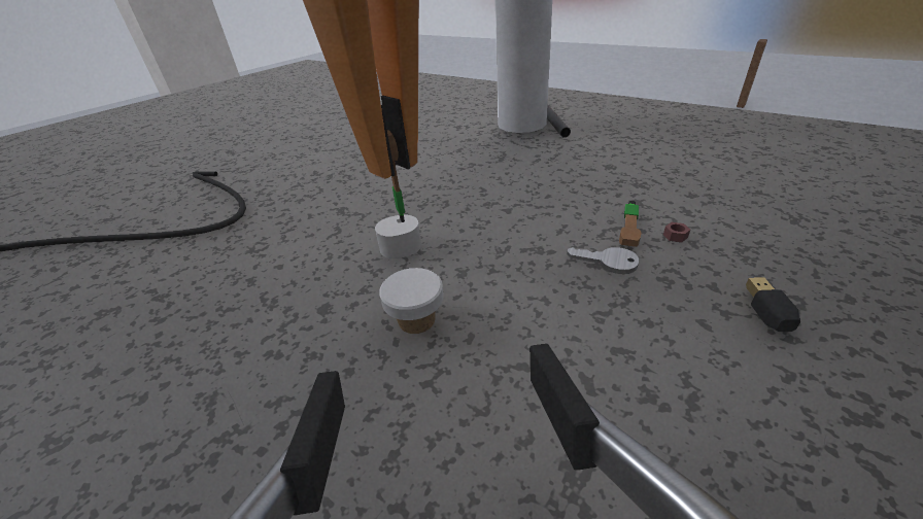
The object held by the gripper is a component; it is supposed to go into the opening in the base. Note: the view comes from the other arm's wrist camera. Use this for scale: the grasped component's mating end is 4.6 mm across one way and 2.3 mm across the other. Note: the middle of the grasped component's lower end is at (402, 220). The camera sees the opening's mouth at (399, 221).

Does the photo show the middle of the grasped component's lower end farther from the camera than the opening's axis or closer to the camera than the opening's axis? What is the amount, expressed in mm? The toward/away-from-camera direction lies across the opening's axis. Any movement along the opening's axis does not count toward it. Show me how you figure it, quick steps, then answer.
Lower end at (402, 220), opening at (399, 221)
Gap along the axis ≈ 11.6 mm
Pushed straight in, it lands at (405, 236)
Its miss has a component of 16.2 px closer to the camera
Scale that way ≈ 0.81 px/mm
Offset = 16.2 / 0.81 = 20.0 mm
So: 20.0 mm closer

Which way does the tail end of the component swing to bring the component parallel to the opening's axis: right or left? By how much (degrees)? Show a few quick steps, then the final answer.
Lower end at (402, 220)
20 mm back along its center line: (397, 191)
If it were straight, that would be at (397, 191)
The difference has a component of 0.2 px left
At about 1.74 px/mm, that's 0.2 / 1.74 = 0.1 mm
Its tail end leans asin(0.1 / 20) = 0° that way
So: 0°

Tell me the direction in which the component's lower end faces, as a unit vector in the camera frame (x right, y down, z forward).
[0.07, 0.80, 0.60]
